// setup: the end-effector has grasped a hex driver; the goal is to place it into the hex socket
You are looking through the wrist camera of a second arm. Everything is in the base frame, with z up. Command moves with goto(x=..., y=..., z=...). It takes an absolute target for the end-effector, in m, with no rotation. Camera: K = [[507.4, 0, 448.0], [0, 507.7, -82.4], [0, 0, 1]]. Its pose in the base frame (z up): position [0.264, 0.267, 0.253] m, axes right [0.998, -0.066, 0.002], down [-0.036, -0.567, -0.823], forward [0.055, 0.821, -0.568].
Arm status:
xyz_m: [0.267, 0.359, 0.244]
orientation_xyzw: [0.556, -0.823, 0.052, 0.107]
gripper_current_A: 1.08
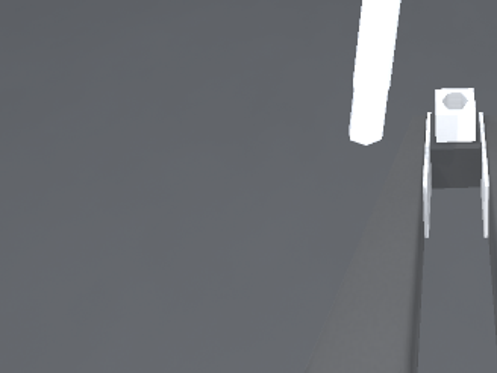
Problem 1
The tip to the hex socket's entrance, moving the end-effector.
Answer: goto(x=0.286, y=0.383, z=0.219)
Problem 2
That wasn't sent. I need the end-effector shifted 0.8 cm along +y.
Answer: goto(x=0.267, y=0.367, z=0.244)
